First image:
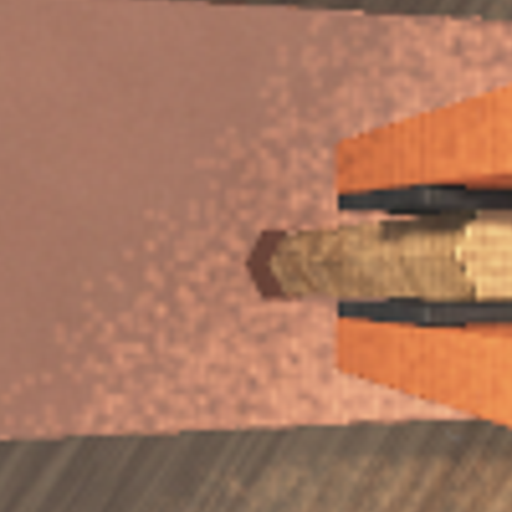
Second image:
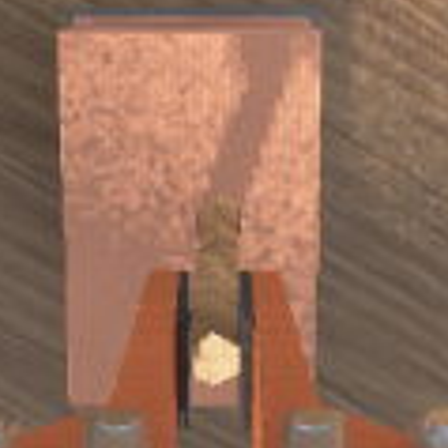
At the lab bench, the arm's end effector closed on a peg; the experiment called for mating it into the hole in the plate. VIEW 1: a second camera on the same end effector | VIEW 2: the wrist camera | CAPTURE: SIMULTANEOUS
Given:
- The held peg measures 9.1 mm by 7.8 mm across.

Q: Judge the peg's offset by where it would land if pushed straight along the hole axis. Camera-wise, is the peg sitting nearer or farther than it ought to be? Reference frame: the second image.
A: nearer

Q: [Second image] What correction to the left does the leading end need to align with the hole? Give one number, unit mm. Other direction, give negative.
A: 0.0

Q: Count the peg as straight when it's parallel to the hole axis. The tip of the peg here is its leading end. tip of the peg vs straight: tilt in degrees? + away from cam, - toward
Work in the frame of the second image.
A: -4°

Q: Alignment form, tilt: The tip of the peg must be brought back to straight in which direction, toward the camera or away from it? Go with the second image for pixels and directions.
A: The tip must be brought back 4° away from the camera.

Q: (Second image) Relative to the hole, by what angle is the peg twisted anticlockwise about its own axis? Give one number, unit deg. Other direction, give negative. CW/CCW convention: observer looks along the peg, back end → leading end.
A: 0

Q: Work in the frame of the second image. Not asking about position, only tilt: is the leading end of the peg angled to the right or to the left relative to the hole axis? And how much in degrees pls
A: 1 degree right
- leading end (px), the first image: [302, 263]
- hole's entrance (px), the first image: [283, 264]
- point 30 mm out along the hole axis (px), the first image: [365, 265]
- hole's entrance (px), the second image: [219, 220]
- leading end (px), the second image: [219, 214]
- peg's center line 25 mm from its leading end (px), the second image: [217, 257]
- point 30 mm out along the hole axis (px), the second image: [220, 263]
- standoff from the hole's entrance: 2.1 mm
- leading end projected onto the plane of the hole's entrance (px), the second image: [219, 211]
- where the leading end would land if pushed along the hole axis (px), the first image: [297, 263]
